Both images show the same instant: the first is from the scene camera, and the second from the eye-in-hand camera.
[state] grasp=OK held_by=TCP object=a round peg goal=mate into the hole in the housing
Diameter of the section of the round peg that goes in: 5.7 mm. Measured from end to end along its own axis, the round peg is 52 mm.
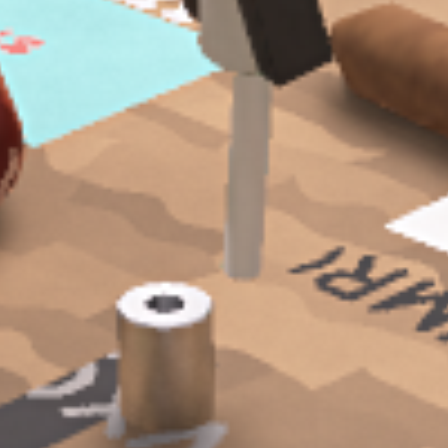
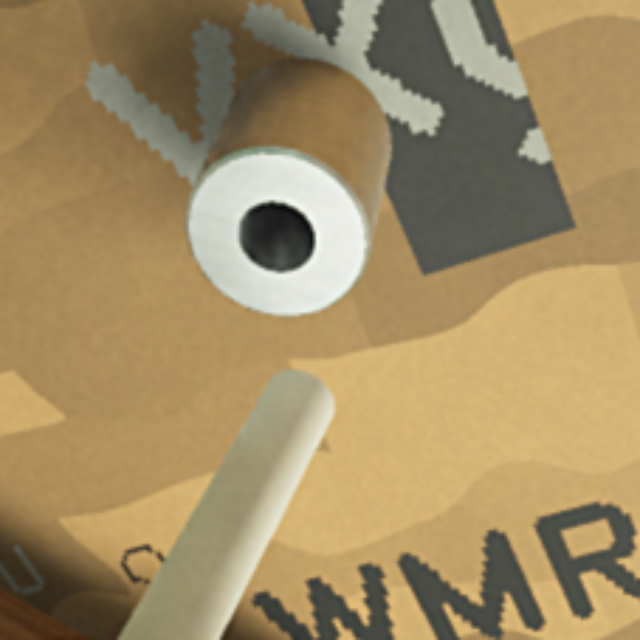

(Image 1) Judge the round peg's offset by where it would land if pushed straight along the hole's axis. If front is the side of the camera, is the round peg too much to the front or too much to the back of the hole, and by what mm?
Too much to the back, 6.3 mm.
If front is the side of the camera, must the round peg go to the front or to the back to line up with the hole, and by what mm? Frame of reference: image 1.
To the front, 6.3 mm.
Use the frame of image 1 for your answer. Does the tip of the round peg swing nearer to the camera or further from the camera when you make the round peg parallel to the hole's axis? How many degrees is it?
8.3° nearer
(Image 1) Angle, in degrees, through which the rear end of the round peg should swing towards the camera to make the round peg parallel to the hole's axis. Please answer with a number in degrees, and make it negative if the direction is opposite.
-8.3
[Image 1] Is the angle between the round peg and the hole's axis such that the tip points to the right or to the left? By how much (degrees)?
3.6° left
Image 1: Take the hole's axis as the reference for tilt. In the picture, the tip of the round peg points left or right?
left
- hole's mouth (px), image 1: (164, 303)
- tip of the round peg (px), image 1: (241, 271)
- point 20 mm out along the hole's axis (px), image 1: (161, 181)
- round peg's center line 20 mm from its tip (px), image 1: (248, 158)
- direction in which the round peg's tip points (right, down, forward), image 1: [0.03, 0.85, 0.52]
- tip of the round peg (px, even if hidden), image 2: (301, 397)
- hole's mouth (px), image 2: (277, 237)
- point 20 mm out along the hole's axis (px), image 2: (231, 378)
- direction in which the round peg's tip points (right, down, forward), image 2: [0.19, -0.63, 0.75]
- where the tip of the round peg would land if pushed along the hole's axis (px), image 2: (304, 383)
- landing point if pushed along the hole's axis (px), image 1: (242, 283)
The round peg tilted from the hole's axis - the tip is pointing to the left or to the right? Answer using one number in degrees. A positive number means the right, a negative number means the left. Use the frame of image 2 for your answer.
+8.6
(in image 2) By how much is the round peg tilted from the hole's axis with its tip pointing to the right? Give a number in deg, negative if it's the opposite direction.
+8.6
